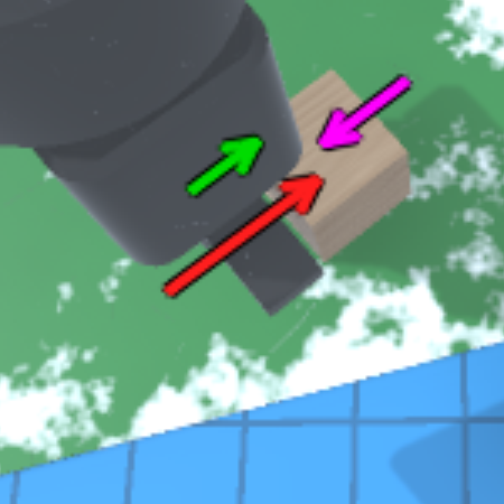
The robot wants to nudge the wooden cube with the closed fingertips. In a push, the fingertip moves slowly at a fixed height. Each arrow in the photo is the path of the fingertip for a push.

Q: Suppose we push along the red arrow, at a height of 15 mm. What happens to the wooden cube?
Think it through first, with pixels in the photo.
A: The push goes from (170, 290) to (315, 181).
In the photo, it goes mostly right.
The center of mass is at (328, 167).
The push's line passes through the center of mass.
Pushing right, through the center of mass, slides it with almost no turn.
Answer: It slides along with almost no turn.
